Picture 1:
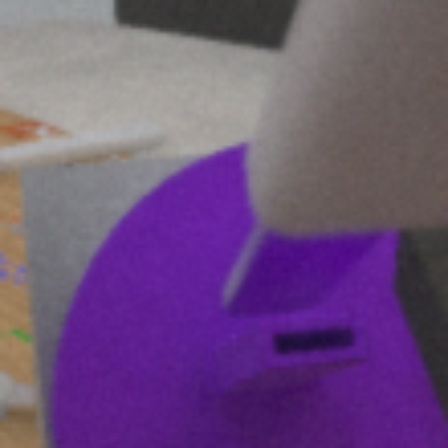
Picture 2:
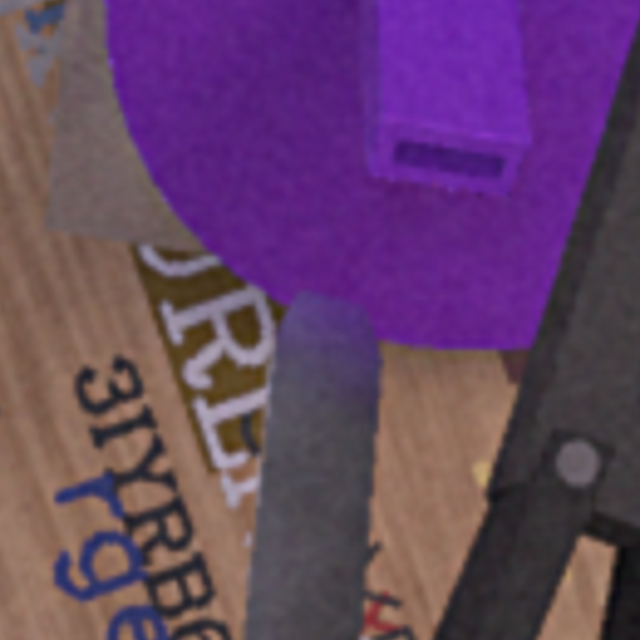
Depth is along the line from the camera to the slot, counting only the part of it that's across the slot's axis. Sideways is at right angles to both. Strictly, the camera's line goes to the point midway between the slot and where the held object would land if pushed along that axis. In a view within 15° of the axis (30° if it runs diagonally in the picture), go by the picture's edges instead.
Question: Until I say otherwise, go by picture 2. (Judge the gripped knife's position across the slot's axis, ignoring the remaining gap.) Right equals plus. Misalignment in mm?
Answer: -13 mm

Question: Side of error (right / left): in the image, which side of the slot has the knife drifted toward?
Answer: Left

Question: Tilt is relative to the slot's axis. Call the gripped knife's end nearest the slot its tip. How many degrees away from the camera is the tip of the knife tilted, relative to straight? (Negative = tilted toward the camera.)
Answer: 3°

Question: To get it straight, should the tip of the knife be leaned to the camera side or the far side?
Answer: Lean it 3° to the camera side.

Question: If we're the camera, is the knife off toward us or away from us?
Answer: toward us

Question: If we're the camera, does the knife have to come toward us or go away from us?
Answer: away from us

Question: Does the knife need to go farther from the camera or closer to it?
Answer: Farther from the camera, by 5 mm.

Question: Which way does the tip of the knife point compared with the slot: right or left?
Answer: Right

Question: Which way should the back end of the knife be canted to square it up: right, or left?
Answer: It should be canted right.
